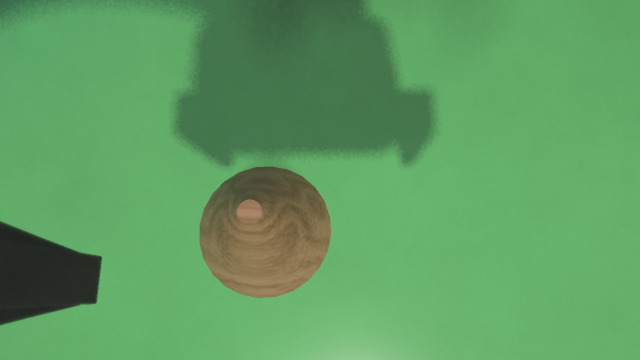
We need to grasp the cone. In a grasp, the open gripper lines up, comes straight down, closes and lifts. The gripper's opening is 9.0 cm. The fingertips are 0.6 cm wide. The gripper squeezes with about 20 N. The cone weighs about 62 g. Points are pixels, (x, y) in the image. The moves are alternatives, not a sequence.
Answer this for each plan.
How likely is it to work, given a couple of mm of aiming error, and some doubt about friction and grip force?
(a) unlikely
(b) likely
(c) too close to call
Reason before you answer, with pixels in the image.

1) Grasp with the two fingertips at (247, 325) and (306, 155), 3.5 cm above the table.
Way in: clear.
The fingers overlap it by 1.3 cm from their tips.
They meet a corner or a slope.
That's too steep for friction to hold.
Answer: a

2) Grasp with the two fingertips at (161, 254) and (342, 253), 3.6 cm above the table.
Way in: clear.
The fingers overlap it by 0.6 cm from their tips.
They only catch its edge, so the first finger pushes it aside.
Answer: a
